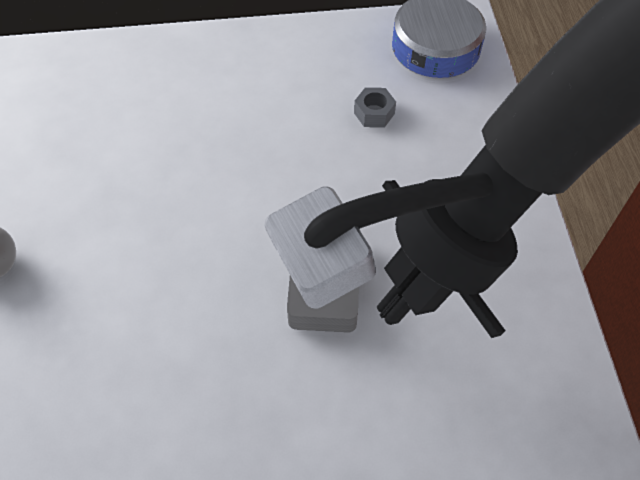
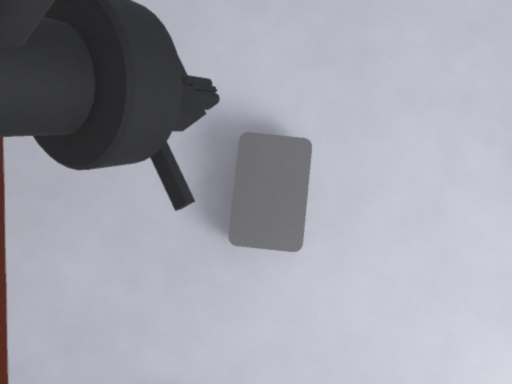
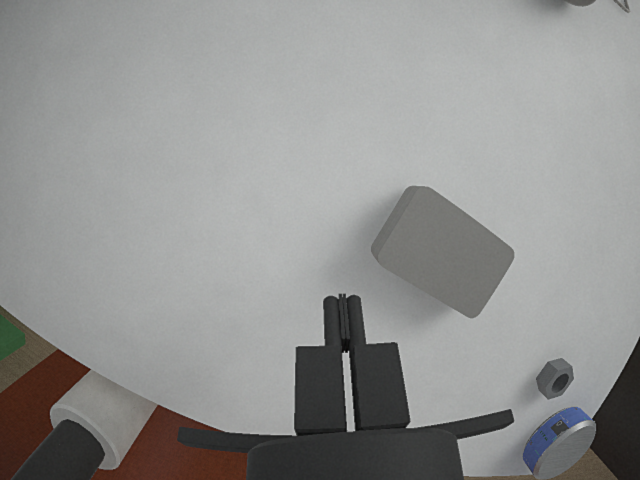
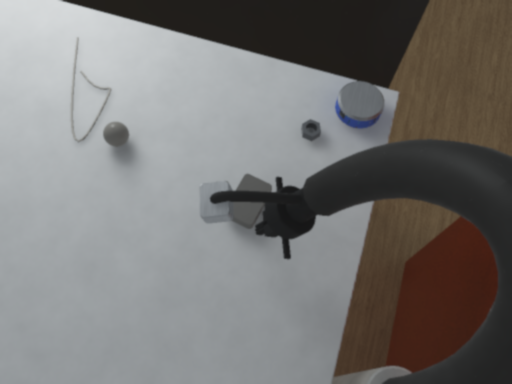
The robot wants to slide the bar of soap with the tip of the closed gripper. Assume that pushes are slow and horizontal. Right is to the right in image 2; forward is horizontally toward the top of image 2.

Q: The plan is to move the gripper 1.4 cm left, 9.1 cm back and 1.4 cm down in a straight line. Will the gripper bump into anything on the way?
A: No
